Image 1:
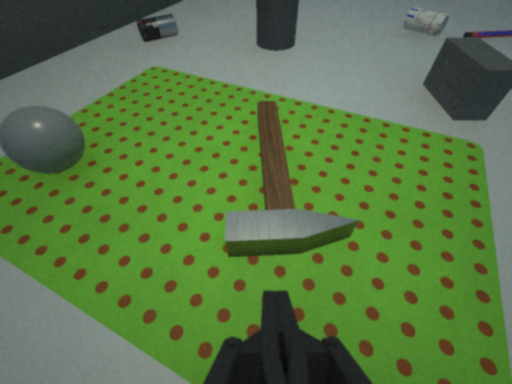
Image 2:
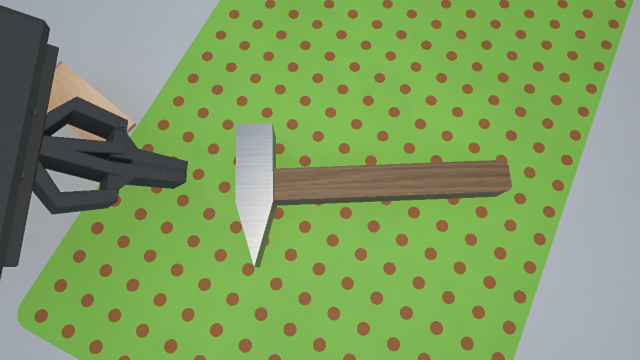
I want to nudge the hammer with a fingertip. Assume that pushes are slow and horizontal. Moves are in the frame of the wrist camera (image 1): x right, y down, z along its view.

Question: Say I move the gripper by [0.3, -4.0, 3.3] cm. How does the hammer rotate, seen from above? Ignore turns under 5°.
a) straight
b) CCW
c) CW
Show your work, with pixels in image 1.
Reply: The push goes from [275, 308] to [276, 232].
In image 1, it goes mostly up.
The center of mass is at [277, 222].
The push's line passes through the center of mass.
Pushing up, through the center of mass, slides it with almost no turn.
Answer: a
